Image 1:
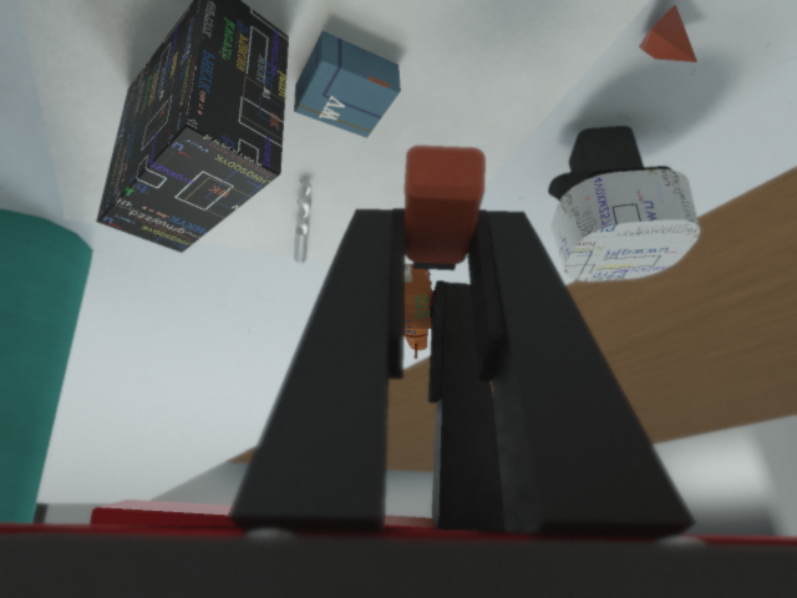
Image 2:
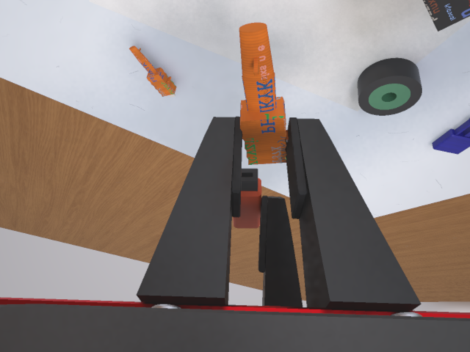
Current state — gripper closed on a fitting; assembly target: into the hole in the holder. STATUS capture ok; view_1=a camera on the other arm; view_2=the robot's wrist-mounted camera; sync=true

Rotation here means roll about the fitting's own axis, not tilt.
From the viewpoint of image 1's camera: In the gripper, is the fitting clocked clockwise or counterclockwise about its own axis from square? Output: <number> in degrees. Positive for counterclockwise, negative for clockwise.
-1
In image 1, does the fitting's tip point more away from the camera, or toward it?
toward
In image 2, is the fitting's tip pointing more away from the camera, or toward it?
away
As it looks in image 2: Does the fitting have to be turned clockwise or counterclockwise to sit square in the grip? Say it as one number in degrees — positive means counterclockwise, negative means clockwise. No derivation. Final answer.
-1
